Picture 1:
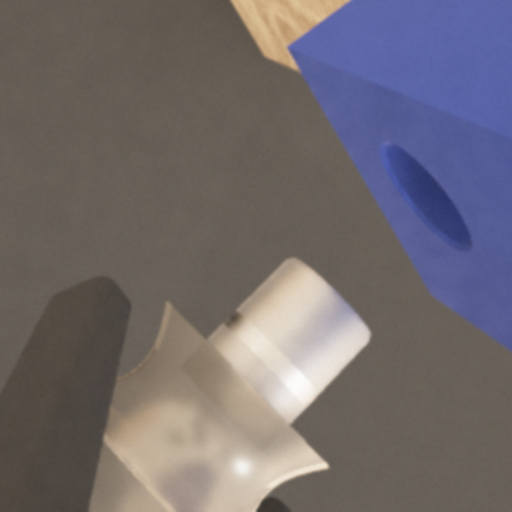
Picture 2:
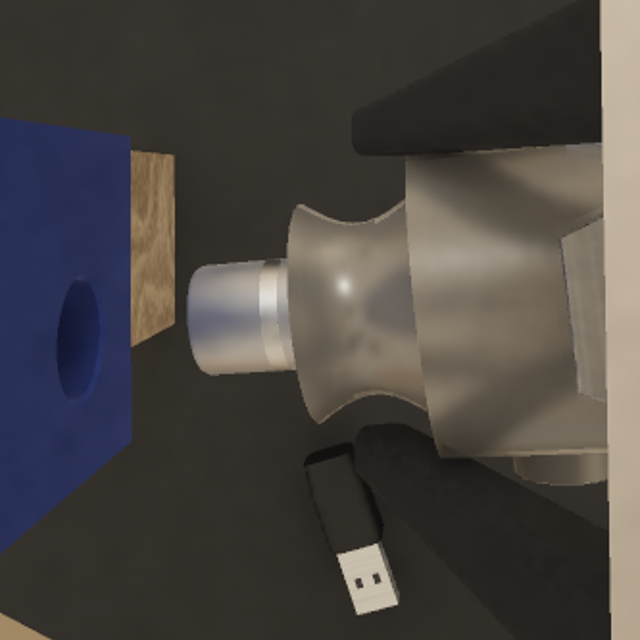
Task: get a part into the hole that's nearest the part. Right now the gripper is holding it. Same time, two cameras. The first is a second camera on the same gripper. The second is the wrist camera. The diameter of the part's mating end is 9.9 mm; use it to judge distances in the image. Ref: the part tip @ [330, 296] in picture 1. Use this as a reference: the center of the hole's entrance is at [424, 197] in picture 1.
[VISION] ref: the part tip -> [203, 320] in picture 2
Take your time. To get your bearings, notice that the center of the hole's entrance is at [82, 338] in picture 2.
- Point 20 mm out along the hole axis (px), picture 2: [291, 345]
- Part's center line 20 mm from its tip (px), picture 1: [161, 470]
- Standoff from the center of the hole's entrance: 11.8 mm
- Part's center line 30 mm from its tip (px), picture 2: [543, 293]
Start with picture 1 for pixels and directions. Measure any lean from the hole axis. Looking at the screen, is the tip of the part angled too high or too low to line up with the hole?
Too high
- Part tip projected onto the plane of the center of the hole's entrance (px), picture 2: [83, 317]
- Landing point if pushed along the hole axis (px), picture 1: [432, 213]
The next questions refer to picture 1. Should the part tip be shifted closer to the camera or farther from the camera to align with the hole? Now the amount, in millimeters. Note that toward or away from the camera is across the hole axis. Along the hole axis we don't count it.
Closer, 1.3 mm
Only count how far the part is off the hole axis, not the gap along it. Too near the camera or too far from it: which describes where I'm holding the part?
Too far from it.
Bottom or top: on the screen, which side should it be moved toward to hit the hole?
top
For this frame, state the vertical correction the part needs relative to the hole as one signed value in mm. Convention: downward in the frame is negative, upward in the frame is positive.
+1.6 mm
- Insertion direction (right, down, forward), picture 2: [-0.98, 0.01, 0.20]
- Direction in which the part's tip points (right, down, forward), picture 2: [-0.96, 0.12, 0.25]
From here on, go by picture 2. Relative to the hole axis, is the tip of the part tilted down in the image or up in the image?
Down
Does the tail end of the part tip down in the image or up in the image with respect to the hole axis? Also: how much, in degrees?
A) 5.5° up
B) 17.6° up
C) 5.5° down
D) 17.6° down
A
